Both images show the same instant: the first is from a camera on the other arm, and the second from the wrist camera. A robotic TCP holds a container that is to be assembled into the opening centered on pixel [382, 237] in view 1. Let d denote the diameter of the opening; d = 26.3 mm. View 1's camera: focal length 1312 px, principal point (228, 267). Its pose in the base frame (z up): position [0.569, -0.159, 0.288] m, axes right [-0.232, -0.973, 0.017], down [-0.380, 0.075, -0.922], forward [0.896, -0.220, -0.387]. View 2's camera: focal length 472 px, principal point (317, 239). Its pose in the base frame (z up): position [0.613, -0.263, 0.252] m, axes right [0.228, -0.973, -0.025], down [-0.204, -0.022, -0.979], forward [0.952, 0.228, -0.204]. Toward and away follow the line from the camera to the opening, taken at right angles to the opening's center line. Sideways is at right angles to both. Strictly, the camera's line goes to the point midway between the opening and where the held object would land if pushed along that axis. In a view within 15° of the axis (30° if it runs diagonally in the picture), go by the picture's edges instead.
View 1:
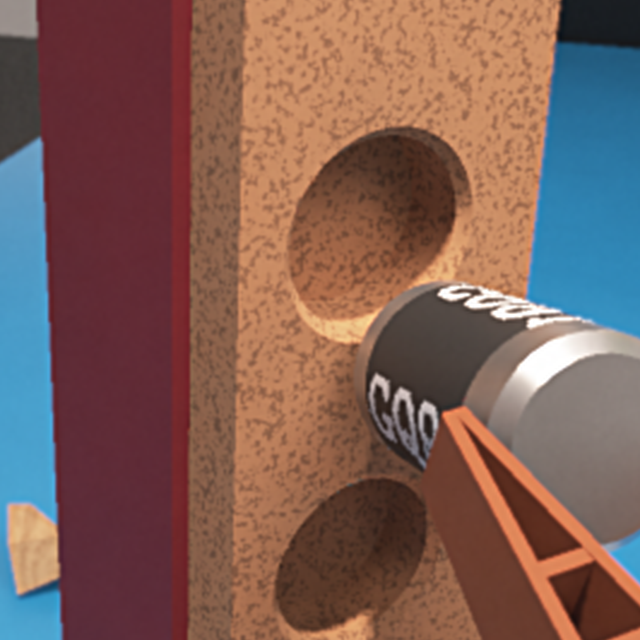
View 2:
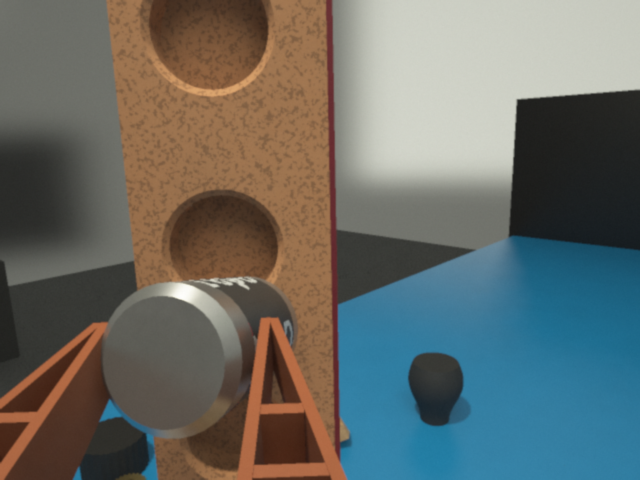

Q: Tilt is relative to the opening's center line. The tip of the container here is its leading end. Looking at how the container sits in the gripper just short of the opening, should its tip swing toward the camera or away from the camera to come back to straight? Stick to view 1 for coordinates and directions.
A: Its tip should swing 20° toward the camera.
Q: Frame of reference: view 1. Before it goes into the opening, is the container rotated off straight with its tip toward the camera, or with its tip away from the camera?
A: It's rotated with its tip away from the camera.
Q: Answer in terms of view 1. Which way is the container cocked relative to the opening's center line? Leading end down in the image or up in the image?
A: Down
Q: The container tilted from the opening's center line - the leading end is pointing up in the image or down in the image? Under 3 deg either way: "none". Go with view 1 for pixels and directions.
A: Down
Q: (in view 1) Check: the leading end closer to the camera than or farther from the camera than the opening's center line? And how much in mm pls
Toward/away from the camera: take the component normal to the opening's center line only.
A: Farther, 15 mm
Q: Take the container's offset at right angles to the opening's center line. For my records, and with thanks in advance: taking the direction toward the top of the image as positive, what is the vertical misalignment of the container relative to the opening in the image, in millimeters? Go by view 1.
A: -11 mm
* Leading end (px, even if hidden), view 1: (434, 369)
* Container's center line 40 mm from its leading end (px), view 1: (595, 447)
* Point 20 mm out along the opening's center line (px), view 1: (484, 293)
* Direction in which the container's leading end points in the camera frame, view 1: [-0.26, -0.13, 0.96]
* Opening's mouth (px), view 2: (223, 250)
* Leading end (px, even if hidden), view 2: (250, 327)
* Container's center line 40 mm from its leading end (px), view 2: (165, 361)
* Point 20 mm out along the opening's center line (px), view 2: (209, 272)
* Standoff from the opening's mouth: 5 mm
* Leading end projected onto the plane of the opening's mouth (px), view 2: (252, 319)
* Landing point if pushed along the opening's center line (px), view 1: (410, 353)
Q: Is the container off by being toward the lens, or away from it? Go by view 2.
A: Away from the lens, 14 mm.
